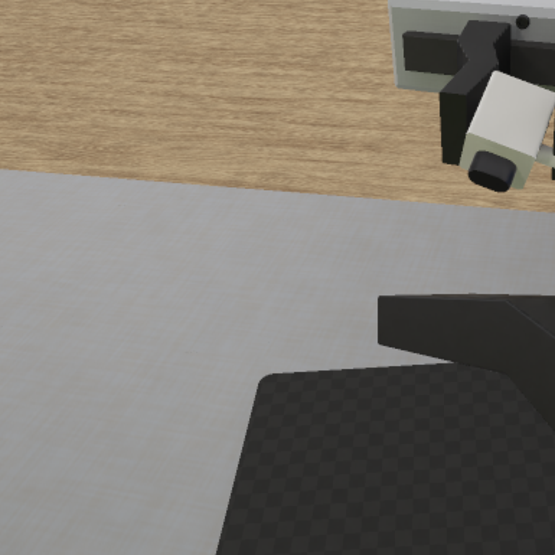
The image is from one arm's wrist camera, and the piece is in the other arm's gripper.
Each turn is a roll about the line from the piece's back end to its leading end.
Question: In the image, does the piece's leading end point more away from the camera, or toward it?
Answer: toward

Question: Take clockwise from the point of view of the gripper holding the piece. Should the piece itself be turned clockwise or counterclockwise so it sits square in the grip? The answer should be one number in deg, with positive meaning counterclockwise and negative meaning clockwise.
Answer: -19

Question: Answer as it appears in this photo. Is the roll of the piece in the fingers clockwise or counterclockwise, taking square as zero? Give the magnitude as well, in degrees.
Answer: clockwise, 19 deg

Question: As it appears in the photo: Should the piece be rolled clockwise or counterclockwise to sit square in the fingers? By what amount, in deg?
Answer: counterclockwise, 19 deg

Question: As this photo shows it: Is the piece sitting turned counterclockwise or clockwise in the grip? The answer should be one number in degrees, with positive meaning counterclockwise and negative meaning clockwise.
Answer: -19
